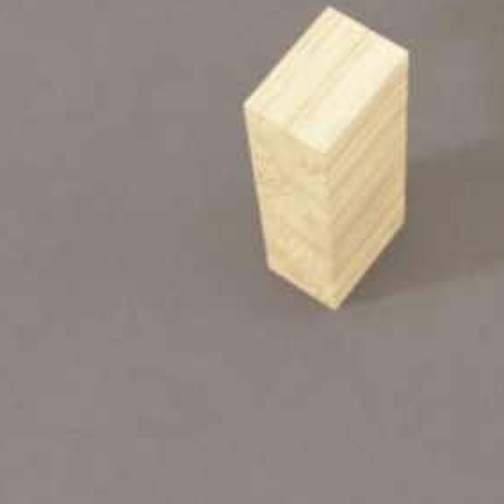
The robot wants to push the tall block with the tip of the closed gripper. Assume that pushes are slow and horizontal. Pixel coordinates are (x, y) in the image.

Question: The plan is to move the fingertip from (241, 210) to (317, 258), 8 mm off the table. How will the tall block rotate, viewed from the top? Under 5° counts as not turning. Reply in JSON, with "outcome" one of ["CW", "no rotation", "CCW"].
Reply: {"outcome": "CCW"}
